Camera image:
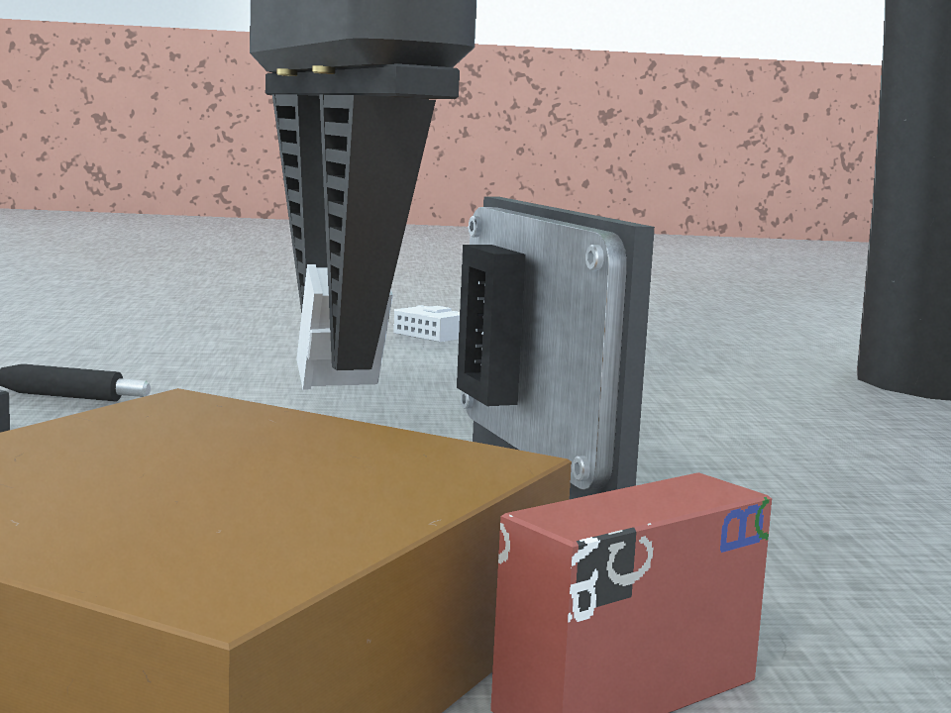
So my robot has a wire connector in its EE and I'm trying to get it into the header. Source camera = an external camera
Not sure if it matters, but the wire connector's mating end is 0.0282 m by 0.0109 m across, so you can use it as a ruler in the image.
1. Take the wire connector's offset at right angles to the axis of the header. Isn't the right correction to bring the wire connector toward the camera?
No
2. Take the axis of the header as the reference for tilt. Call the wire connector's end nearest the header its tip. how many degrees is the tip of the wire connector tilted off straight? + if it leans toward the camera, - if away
+5°
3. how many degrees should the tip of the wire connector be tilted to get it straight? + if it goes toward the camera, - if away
-5°
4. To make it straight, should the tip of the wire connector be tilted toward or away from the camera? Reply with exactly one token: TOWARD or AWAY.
AWAY
